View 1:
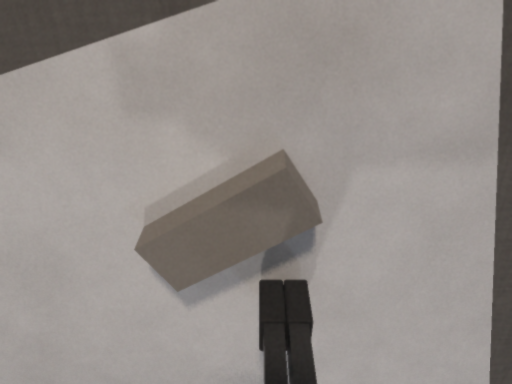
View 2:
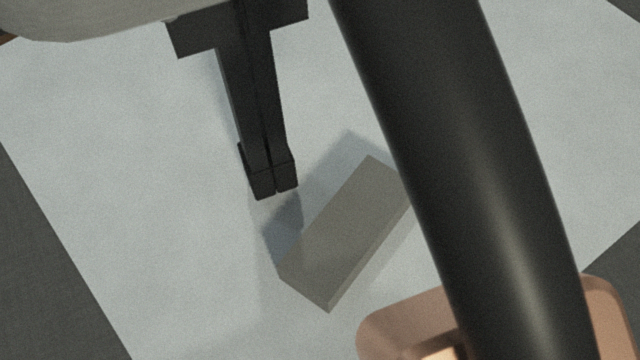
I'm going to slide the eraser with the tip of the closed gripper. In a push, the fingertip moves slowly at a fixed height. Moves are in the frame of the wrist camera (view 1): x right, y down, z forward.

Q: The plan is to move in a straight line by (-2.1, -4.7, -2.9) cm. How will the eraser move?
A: It slides, and turns counterclockwise by about 45° (seen from above).
